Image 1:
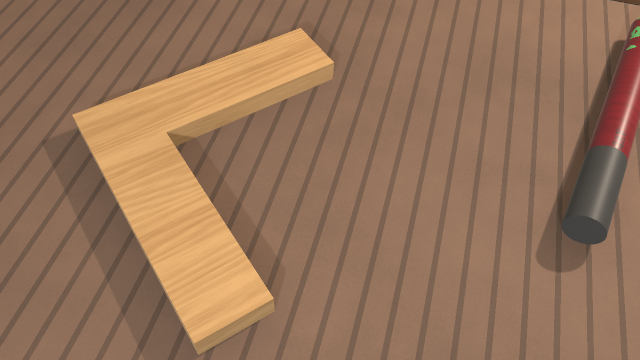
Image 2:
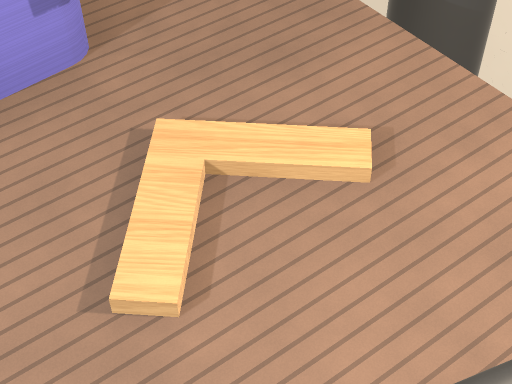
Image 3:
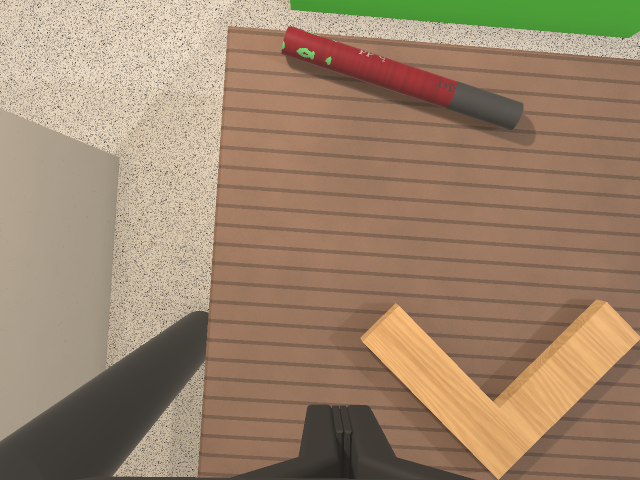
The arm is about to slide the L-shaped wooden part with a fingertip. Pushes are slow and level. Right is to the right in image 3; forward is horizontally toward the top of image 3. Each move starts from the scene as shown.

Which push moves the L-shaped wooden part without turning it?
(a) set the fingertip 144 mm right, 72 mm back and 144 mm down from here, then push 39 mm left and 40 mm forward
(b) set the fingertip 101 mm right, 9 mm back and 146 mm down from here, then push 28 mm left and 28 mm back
(a)

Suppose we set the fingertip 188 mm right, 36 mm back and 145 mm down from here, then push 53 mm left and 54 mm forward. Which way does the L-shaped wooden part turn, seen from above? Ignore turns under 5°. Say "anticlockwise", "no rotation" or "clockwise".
anticlockwise

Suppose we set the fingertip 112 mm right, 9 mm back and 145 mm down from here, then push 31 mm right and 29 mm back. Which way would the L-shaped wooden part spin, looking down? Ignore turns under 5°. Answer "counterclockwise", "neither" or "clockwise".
clockwise
